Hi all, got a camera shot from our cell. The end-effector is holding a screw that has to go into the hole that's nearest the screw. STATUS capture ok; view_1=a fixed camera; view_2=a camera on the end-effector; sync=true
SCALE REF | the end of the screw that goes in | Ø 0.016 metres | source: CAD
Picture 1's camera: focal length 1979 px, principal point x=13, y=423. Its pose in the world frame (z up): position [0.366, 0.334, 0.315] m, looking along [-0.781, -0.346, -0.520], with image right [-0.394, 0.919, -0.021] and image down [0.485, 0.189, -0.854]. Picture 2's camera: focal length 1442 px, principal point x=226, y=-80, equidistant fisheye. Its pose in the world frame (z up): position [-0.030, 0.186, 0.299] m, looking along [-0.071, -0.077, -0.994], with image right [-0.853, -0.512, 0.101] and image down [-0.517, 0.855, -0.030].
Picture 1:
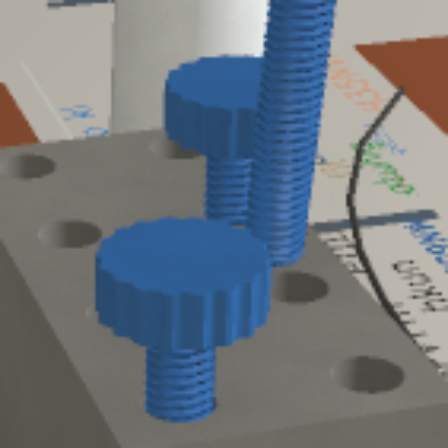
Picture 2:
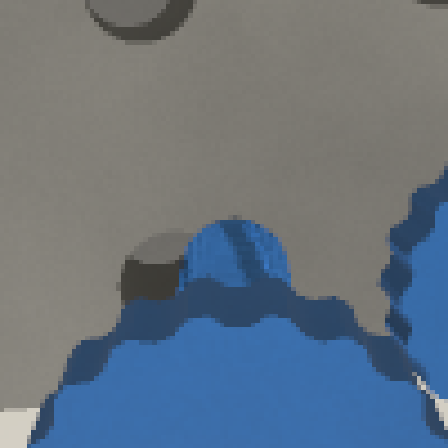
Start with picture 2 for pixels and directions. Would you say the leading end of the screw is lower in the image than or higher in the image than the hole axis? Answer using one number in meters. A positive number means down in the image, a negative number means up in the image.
-0.0041

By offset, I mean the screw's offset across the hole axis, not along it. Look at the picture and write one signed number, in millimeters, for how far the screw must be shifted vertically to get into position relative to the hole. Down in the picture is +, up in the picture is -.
+4.1 mm

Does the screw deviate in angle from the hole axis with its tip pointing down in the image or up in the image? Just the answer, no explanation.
up

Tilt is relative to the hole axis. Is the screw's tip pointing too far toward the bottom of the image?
No
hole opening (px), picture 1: x=295, y=287
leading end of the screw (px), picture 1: x=272, y=251
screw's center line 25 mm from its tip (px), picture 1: x=282, y=164
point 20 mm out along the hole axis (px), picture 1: x=299, y=214
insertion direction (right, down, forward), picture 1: [0.02, 0.85, 0.52]
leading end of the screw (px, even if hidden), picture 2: x=234, y=268
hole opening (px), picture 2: x=176, y=286
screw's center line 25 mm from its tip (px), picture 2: x=235, y=313
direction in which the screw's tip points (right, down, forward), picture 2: [0.00, 0.00, 1.00]
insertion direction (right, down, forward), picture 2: [-0.10, 0.03, 0.99]
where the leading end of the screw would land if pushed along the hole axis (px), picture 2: x=229, y=259
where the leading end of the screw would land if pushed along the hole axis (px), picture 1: x=271, y=274

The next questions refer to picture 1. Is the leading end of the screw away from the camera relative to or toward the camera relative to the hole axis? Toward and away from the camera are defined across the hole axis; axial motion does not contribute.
away

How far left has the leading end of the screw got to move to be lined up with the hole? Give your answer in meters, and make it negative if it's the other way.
-0.0061

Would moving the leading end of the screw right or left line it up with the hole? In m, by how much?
0.0061 m right
